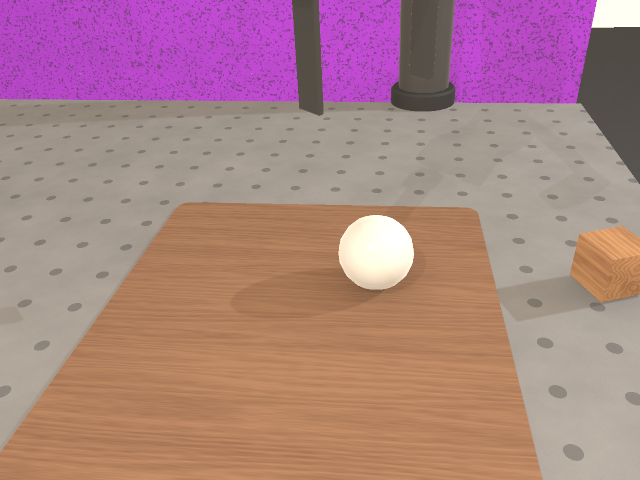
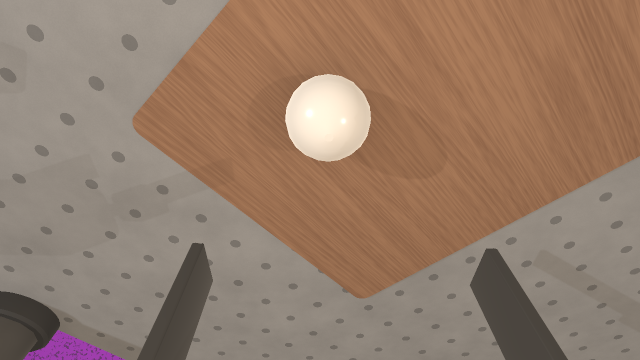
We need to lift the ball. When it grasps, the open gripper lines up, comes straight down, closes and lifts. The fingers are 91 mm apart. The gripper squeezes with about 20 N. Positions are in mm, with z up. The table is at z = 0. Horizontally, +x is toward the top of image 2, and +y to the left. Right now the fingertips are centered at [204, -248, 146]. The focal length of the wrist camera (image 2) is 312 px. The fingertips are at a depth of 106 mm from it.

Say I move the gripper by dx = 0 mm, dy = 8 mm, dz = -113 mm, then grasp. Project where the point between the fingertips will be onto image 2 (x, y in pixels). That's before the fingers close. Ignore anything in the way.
[319, 127]

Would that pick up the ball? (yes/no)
yes

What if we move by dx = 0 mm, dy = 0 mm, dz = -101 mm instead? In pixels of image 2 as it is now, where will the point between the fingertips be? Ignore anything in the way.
[333, 135]

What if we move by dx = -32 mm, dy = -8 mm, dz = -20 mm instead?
[354, 278]

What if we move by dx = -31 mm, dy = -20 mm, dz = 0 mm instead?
[389, 316]
